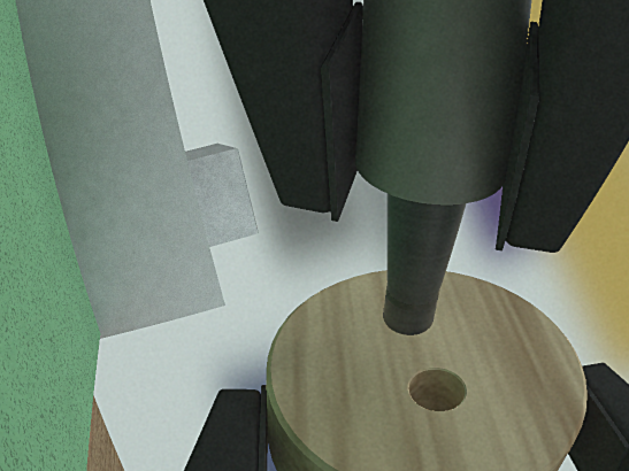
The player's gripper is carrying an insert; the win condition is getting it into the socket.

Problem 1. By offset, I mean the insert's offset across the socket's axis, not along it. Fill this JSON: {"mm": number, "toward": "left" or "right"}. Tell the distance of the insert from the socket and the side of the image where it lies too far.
{"mm": 7, "toward": "left"}
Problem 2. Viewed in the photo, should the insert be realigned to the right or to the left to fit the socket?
Right
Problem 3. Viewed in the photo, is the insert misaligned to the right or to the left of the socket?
Left
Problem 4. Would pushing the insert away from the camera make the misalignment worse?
Yes
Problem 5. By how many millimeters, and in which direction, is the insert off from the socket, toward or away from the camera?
5 mm away from the camera
